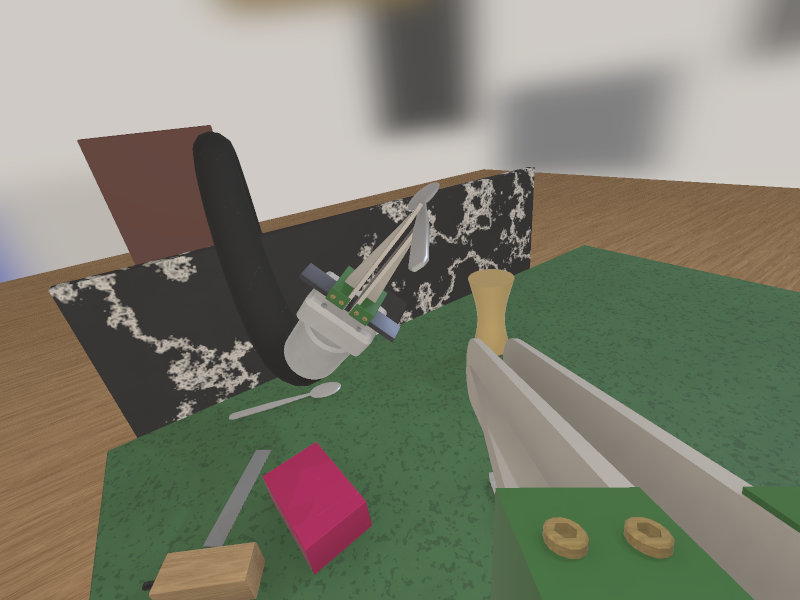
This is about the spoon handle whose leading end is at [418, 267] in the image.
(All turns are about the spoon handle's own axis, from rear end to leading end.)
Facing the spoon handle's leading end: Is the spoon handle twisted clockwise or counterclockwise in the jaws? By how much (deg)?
18° clockwise
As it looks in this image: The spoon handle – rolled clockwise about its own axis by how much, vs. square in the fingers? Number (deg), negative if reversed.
+18
